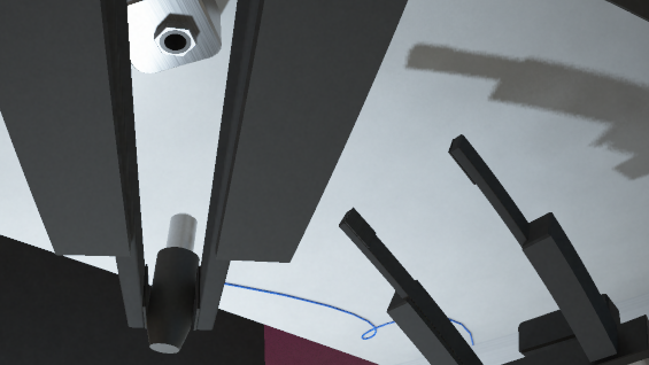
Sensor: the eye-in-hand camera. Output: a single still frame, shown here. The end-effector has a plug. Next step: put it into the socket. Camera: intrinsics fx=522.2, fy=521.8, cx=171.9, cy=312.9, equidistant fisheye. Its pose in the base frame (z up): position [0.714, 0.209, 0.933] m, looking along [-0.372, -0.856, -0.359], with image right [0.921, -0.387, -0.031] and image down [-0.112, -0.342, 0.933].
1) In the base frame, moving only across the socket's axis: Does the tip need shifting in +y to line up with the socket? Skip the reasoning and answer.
Yes
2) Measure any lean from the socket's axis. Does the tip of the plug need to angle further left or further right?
Further left
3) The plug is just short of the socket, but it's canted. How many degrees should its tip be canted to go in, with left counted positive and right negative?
+6°
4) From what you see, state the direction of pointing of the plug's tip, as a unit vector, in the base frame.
[0.10, -0.05, -0.99]
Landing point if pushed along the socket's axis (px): (188, 44)
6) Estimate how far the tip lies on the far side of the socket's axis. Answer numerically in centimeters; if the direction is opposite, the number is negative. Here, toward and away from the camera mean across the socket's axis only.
0.10
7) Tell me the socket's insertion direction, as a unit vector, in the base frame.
[0.00, 0.00, -1.00]
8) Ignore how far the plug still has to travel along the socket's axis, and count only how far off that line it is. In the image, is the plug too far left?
No
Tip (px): (184, 217)
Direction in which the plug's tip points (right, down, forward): [0.14, -0.92, 0.37]
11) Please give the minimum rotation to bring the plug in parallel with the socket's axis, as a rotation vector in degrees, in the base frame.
[3, 5, 0]
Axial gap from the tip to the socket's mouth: 8.30 cm
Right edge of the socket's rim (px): (186, 42)
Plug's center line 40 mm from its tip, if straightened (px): (181, 342)
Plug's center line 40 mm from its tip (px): (165, 340)
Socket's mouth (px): (175, 42)
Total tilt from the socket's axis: 6°
